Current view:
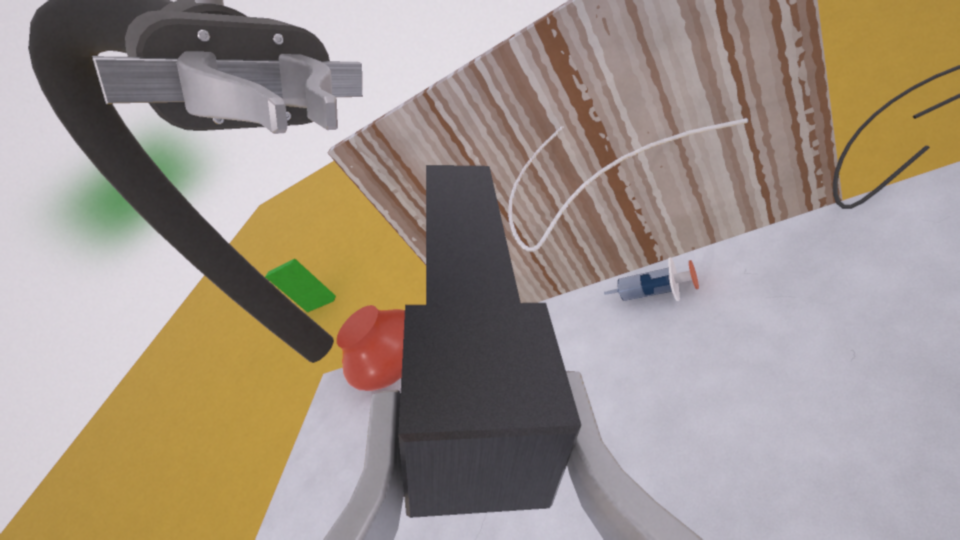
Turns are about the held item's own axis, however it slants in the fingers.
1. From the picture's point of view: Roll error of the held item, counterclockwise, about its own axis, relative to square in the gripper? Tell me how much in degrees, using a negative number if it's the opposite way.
-7
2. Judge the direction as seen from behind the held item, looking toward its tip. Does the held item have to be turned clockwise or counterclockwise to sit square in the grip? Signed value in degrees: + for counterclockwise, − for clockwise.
7
